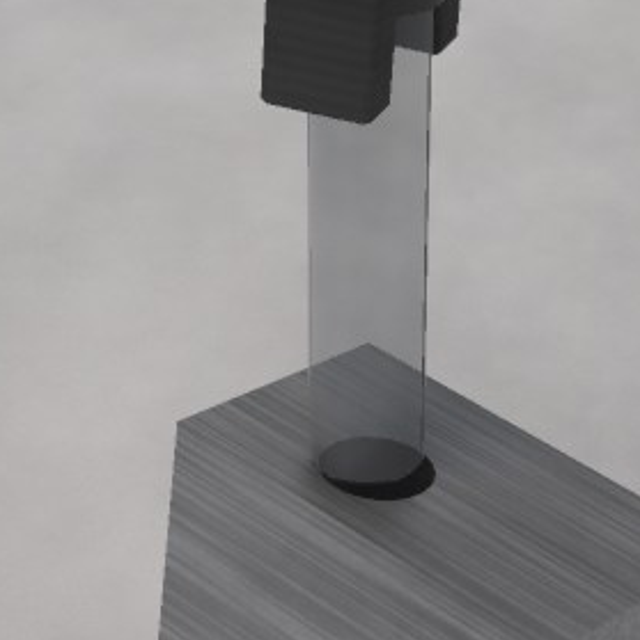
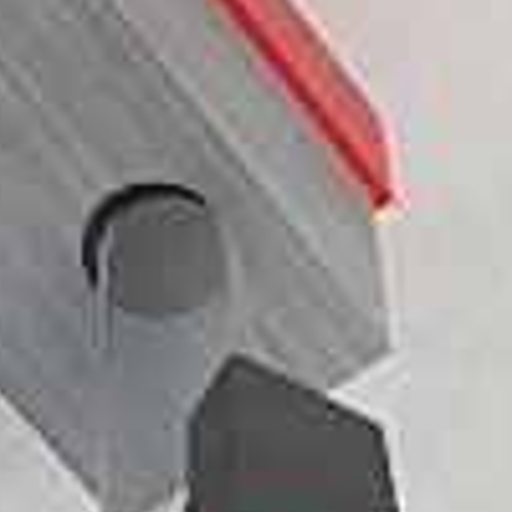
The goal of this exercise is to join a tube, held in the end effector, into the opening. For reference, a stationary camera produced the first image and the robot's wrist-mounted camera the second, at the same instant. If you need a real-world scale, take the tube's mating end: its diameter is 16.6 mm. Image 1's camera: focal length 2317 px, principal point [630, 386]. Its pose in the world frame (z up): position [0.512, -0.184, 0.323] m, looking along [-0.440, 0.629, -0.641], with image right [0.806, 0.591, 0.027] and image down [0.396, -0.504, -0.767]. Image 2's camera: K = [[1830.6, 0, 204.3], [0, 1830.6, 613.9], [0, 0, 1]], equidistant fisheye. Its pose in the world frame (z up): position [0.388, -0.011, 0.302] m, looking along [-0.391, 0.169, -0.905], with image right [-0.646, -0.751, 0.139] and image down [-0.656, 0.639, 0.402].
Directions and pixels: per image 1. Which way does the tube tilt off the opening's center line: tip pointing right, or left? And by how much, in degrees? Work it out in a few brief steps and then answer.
Tip at [366, 459]
50 mm back along its center line: [369, 142]
If it were straight, that would be at [408, 152]
The difference has a component of 40.2 px left
At about 7.37 px/mm, that's 40.2 / 7.37 = 5.5 mm
Its tail end leans asin(5.5 / 50) = 6° that way, so its tip points right
Answer: 6° right
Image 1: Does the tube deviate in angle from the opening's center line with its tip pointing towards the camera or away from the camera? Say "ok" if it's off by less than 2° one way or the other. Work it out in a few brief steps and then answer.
If it were straight, the tube would be seen about 58° from end-on
It's seen about 61° from end-on
Its tail end leans 61 - 58 = 3° away from the camera, so its tip points towards the camera
Answer: Towards
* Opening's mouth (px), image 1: [377, 468]
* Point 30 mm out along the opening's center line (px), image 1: [401, 289]
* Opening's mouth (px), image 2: [154, 251]
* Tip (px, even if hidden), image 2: [168, 259]
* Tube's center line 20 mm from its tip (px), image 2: [175, 337]
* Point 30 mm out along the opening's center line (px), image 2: [135, 355]
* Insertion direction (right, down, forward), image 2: [0.04, -0.53, 0.85]
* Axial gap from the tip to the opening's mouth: 1.0 mm
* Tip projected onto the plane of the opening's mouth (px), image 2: [168, 256]
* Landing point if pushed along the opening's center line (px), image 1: [365, 465]
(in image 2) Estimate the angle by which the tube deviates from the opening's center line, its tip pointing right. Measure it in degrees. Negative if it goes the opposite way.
-6
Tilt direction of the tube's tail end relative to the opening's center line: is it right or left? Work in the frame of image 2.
Right
